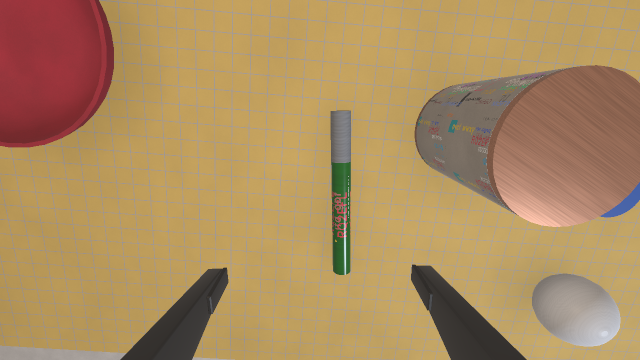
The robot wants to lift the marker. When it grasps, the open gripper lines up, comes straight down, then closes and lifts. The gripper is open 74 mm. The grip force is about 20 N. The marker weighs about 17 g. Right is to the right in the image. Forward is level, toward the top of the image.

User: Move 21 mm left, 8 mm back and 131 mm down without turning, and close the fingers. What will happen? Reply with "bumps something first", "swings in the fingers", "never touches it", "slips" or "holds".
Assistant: bumps something first

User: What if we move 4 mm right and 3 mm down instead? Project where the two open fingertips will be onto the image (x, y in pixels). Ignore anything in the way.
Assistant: (239, 271) and (418, 268)

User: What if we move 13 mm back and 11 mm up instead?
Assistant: (222, 321) and (417, 318)
